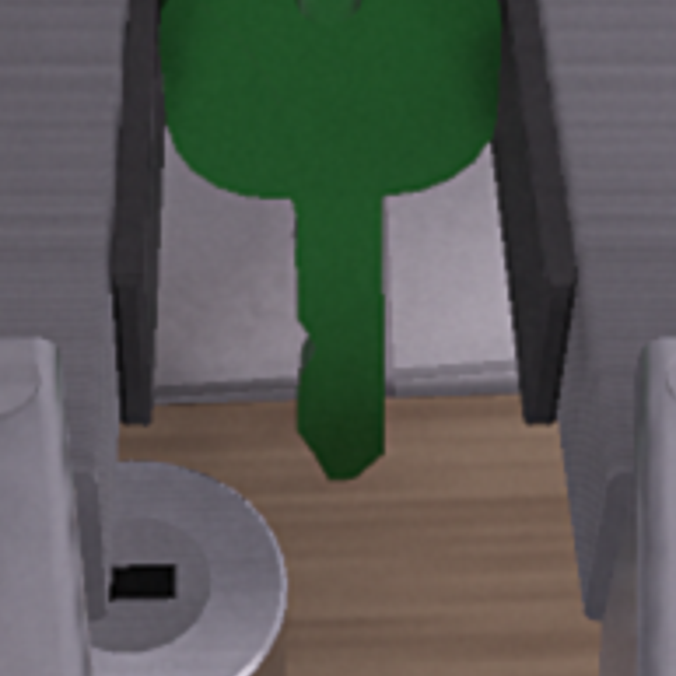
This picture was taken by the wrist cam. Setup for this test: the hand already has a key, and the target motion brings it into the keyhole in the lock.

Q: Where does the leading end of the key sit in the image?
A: (340, 466)
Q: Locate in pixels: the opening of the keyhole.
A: (130, 583)
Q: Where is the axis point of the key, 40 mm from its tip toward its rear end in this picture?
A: (330, 64)
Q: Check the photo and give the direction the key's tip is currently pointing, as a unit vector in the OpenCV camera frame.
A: [0.04, 0.74, 0.67]
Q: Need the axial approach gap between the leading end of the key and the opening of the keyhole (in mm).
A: 9.6 mm
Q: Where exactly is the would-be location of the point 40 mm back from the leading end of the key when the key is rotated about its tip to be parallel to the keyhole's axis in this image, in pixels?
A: (359, 73)
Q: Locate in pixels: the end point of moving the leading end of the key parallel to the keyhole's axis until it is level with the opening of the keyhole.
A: (337, 541)
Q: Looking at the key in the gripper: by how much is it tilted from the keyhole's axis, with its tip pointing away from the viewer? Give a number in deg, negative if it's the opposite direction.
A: -1
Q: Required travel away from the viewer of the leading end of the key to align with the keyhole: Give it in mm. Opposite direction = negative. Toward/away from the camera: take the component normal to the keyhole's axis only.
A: -3.6
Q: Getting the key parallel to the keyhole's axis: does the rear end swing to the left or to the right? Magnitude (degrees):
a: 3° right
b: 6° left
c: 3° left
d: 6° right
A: a
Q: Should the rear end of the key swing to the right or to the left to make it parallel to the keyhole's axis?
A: Right
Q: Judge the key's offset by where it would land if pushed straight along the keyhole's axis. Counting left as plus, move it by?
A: 16.2 mm
